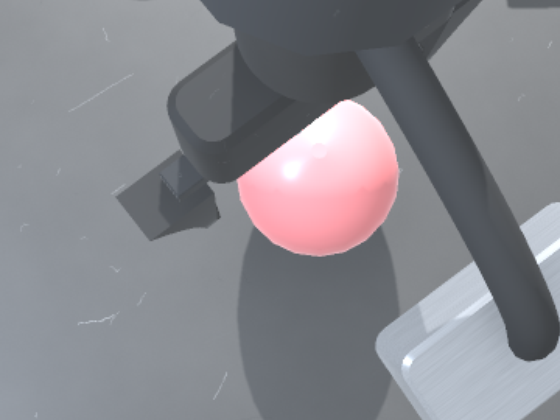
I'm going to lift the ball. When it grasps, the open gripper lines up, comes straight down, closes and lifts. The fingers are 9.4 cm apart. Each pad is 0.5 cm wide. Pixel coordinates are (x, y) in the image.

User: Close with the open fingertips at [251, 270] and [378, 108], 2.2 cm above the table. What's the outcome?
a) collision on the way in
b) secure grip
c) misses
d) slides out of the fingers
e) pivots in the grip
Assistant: b
